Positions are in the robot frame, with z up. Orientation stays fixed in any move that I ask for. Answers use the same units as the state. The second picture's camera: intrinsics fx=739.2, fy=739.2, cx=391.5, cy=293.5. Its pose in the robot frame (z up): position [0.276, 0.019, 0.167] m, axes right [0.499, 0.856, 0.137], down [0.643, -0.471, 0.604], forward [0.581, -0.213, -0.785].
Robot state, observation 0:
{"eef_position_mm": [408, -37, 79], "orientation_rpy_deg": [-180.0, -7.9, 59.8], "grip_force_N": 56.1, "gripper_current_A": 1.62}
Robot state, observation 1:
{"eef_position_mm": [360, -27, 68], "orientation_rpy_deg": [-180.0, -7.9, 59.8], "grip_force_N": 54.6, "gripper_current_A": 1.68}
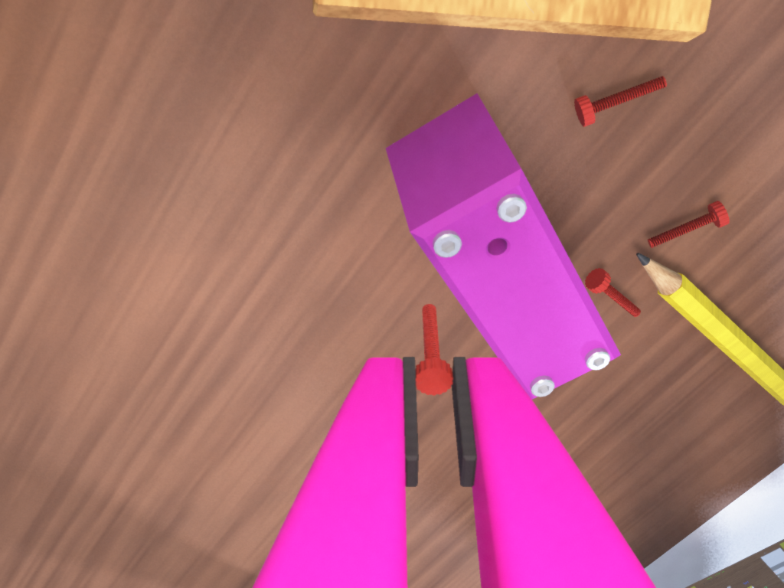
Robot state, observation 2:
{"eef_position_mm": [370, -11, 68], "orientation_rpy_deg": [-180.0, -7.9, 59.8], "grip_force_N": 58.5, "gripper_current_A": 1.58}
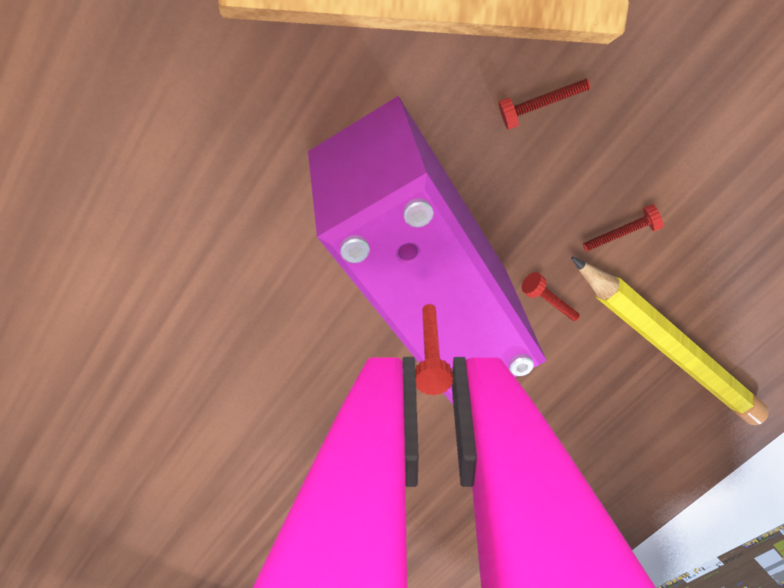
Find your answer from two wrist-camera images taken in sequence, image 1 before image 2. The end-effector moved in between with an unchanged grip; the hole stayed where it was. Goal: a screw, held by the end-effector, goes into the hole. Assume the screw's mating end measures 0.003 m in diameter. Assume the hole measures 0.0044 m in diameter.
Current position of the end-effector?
[370, -11, 68]

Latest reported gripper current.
1.58 A

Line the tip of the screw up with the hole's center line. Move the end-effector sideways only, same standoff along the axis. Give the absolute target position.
[361, -9, 68]
